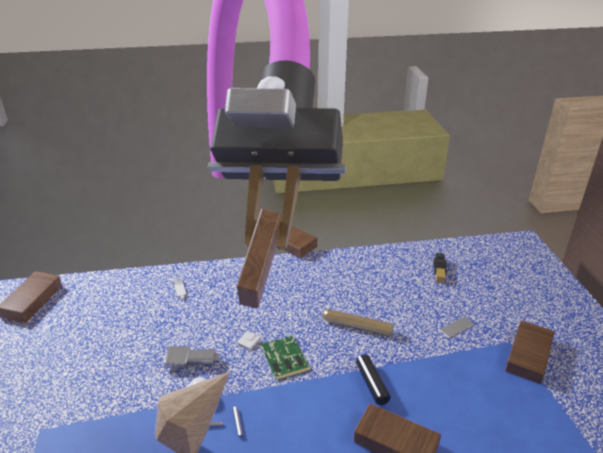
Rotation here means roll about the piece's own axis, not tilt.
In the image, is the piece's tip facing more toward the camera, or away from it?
toward

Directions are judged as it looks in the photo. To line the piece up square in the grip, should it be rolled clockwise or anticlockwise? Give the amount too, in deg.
anticlockwise, 9.1 degrees
